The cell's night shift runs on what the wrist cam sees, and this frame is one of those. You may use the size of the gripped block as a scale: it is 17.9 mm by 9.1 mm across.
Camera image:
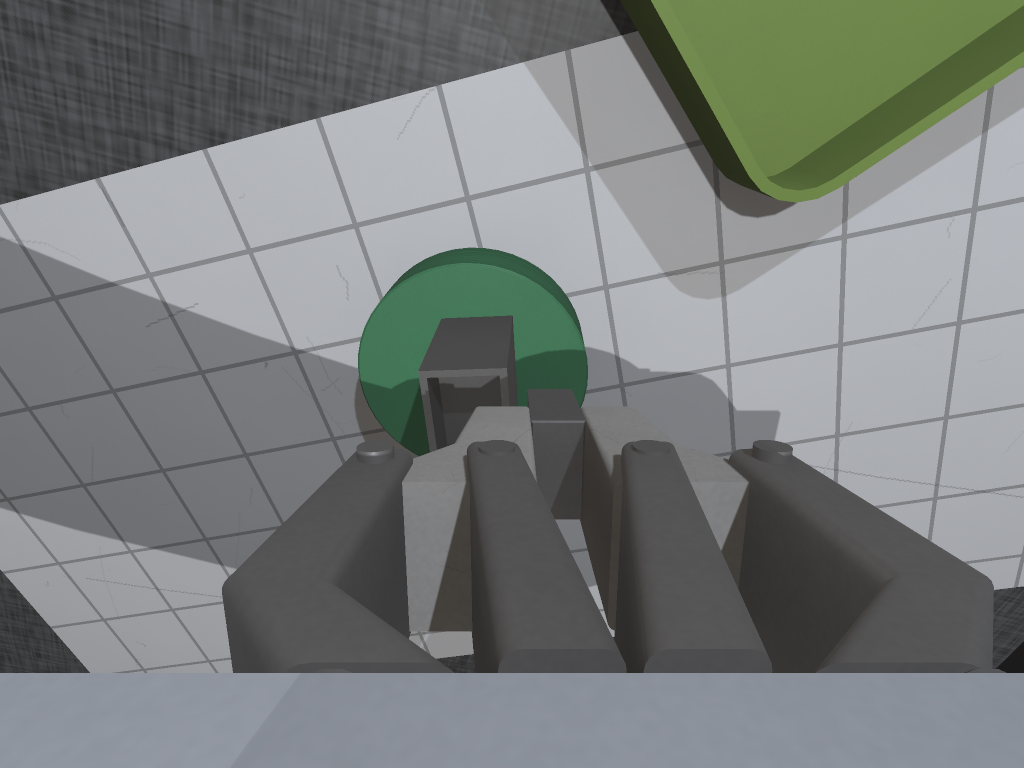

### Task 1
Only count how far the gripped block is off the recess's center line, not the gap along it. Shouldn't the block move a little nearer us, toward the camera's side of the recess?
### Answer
No
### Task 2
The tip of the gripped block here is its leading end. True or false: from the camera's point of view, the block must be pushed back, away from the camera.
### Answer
True
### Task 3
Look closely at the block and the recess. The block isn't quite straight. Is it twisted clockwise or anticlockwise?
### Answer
clockwise
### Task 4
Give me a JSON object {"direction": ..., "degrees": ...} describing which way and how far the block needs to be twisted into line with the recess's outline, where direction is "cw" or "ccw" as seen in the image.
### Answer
{"direction": "ccw", "degrees": 3.0}
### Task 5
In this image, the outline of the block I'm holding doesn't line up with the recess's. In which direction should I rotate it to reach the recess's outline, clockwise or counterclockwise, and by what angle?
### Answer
Counterclockwise, 3.0°.
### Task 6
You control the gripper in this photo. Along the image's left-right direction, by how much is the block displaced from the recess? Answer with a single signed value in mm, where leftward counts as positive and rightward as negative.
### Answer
-17.3 mm
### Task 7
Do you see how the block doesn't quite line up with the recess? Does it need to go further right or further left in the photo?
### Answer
It needs to go further left.
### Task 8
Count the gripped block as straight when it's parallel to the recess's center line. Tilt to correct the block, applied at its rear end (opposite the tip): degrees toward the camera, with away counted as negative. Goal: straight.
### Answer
-13.6°
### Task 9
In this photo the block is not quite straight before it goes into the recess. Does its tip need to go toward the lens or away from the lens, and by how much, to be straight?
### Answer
Toward the lens, 13.6°
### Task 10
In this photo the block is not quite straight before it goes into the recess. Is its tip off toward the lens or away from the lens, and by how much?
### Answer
Away from the lens, 13.6°
